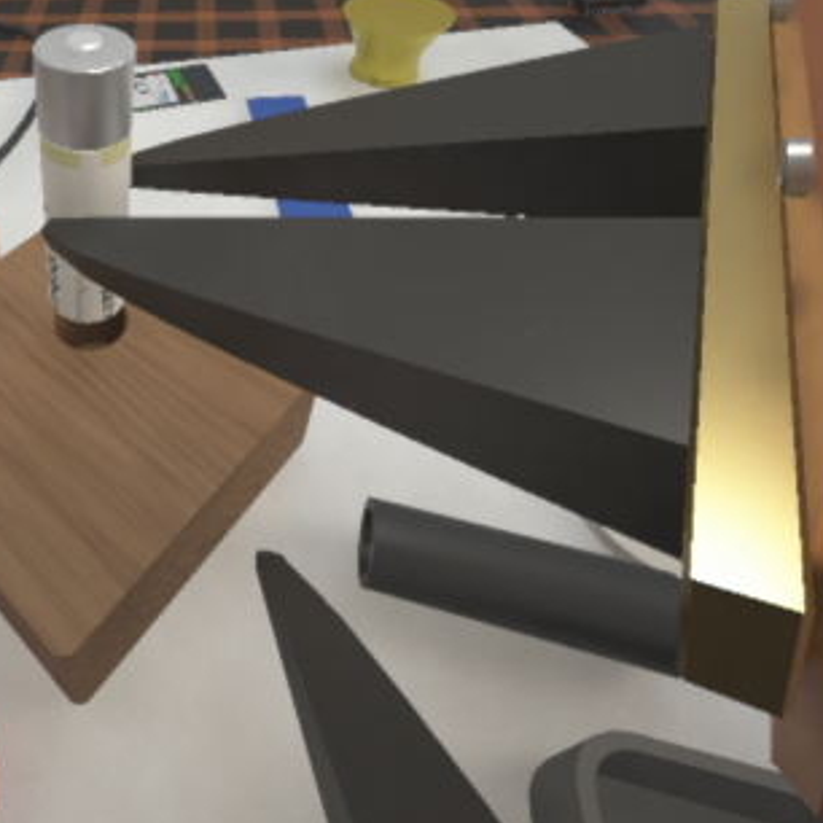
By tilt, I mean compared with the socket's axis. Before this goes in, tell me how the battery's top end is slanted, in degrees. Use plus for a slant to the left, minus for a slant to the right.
-4.0°

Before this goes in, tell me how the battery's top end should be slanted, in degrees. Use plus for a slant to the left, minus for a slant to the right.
+4.0°
